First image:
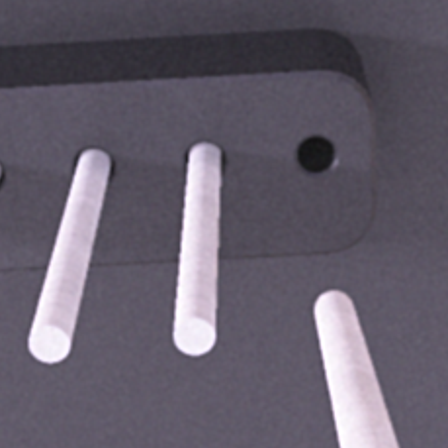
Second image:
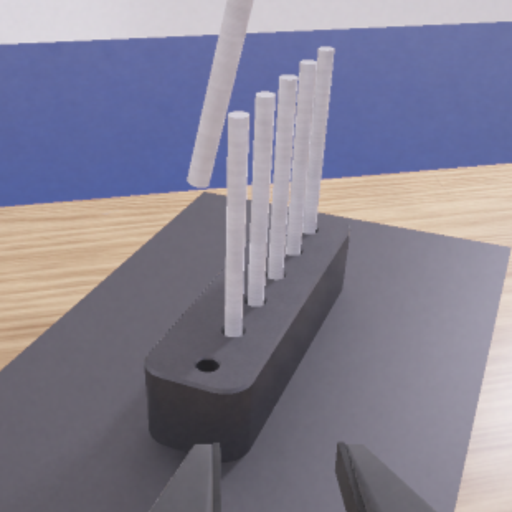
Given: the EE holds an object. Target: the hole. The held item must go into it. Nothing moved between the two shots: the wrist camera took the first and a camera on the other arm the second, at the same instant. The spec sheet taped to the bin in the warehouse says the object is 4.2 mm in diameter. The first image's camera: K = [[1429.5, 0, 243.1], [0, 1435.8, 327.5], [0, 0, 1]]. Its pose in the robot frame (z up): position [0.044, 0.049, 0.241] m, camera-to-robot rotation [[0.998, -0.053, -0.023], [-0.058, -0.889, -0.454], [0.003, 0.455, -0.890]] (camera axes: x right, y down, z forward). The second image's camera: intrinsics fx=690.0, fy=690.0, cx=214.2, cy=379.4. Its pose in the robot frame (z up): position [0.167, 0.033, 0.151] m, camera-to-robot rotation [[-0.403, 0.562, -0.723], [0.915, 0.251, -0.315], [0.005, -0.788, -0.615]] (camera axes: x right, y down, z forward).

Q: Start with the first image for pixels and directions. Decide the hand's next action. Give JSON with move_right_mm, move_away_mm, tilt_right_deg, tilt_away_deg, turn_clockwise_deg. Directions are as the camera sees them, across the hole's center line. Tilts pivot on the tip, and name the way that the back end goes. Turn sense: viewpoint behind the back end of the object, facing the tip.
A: {"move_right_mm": 0.4, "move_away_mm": -2.0, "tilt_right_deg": -2, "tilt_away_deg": 14, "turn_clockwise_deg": 0}
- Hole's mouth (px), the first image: (316, 156)
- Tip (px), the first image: (334, 309)
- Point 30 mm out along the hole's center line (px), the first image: (328, 245)
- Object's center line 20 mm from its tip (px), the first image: (345, 354)
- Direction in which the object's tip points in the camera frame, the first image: [0.01, -0.23, 0.97]
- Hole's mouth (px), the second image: (207, 364)
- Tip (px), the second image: (198, 181)
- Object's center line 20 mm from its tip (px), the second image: (222, 78)
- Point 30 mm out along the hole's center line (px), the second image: (207, 245)
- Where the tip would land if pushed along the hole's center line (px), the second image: (199, 361)
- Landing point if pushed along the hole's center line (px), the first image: (315, 170)
